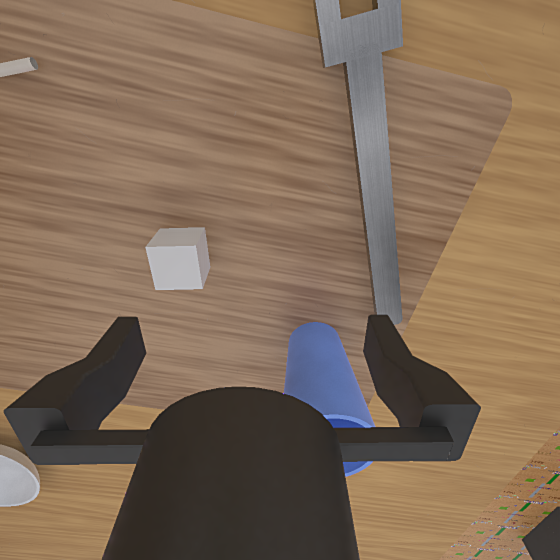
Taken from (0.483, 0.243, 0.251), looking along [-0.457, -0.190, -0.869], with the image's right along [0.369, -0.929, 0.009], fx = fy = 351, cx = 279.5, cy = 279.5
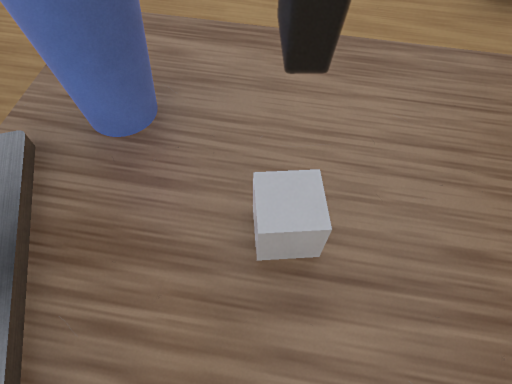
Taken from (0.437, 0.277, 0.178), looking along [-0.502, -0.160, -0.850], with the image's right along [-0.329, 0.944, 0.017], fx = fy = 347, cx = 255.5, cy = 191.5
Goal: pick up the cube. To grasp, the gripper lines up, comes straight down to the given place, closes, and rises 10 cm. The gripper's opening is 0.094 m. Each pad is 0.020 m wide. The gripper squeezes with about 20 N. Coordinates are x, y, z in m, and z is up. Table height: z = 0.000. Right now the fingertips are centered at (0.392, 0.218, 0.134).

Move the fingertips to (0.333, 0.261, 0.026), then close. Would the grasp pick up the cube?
Yes

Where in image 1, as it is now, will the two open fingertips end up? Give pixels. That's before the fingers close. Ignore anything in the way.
(117, 286) and (244, 285)
